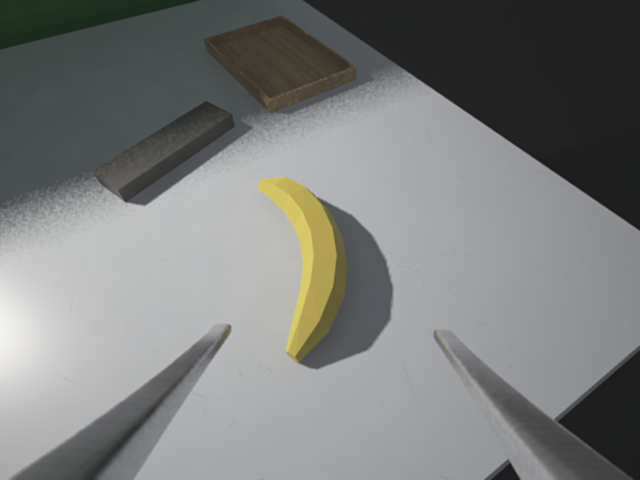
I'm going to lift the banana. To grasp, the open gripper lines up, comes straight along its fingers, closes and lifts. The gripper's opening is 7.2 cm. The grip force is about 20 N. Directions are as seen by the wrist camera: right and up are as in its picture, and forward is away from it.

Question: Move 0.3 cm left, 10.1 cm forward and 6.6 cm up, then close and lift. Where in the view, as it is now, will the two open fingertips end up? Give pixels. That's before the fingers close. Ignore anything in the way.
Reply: (265, 186) and (380, 187)

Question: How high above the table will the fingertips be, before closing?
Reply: 5.3 cm

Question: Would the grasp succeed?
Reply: No

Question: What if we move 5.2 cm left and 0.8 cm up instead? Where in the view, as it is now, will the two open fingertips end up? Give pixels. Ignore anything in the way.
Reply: (87, 305) and (286, 310)

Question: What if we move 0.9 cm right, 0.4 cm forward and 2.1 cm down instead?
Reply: (257, 383) and (454, 390)
